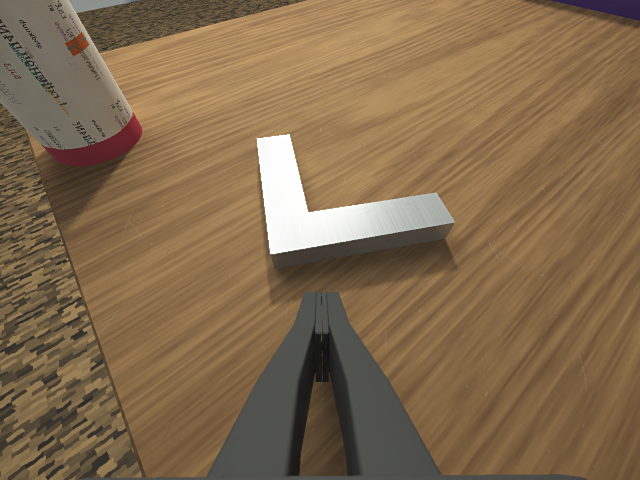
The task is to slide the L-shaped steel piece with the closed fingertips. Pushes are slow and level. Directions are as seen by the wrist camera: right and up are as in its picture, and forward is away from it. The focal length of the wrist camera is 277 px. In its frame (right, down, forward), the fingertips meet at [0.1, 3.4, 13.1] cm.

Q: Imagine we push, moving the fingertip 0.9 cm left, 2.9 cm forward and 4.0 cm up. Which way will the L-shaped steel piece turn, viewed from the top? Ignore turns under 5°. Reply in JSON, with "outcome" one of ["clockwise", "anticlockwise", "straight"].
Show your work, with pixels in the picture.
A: The push goes from [321, 311] to [304, 228].
In the picture, it goes mostly up.
The center of mass is at [322, 206].
The push's line passes left of the center of mass.
Pushing up, left of the center of mass, turns it clockwise.
Answer: {"outcome": "clockwise"}
